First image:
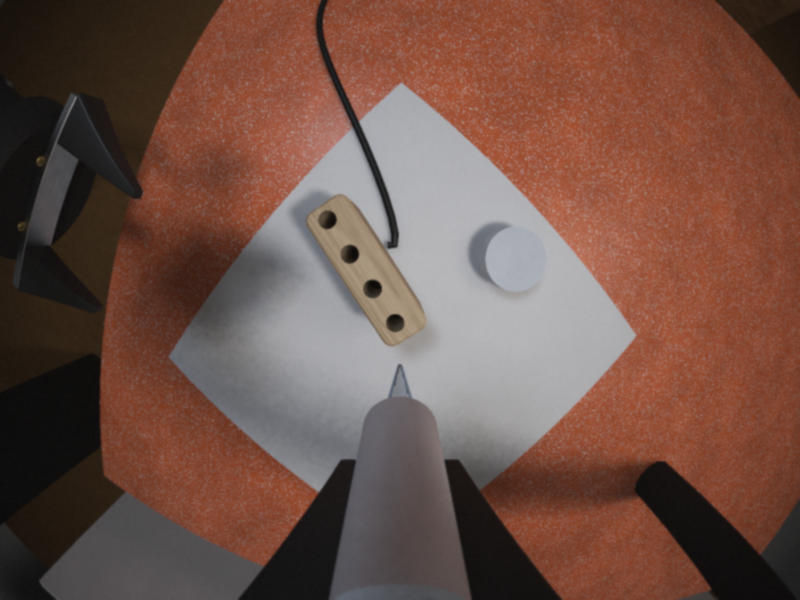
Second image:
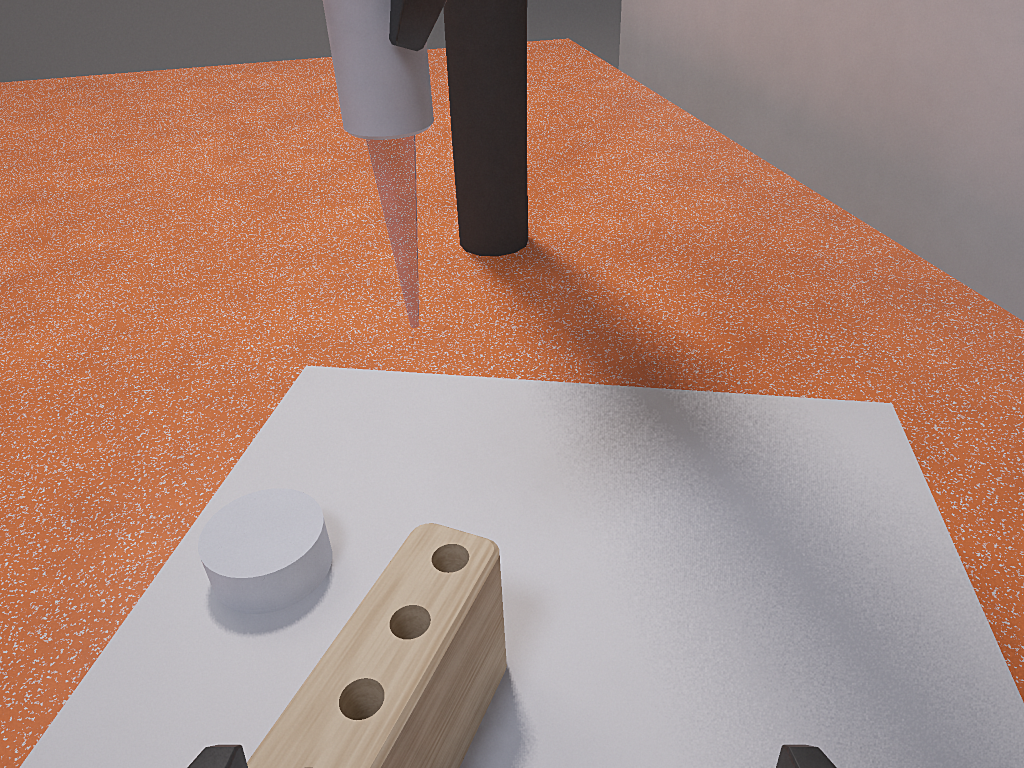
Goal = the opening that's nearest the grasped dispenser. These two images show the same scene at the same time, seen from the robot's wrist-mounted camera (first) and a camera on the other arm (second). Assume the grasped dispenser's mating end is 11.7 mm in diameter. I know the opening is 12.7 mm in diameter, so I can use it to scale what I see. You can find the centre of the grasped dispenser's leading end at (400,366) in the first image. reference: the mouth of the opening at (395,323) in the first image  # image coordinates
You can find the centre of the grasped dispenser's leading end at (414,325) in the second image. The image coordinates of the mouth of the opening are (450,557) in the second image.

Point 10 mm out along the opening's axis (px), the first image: (395,326)
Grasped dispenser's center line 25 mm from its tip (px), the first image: (400,389)
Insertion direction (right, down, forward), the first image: [0.00, -0.15, 0.99]
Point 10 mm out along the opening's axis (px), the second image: (447,537)
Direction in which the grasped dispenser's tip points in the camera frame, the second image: [0.03, 0.82, 0.57]
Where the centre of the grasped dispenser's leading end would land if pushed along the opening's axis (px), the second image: (443,553)
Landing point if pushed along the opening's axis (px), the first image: (400,322)

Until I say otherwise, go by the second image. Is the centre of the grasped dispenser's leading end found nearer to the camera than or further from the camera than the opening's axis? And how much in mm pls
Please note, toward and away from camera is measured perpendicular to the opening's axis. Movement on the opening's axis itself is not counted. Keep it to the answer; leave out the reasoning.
3 mm further

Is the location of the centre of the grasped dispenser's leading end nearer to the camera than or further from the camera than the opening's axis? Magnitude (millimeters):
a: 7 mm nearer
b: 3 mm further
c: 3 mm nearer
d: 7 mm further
b

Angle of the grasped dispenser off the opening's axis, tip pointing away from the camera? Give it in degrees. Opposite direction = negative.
0

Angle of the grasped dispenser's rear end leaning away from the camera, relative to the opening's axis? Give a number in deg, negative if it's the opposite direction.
0

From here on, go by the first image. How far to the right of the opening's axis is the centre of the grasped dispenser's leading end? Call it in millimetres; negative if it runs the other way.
+3

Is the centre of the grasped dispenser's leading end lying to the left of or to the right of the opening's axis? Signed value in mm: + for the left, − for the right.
-3
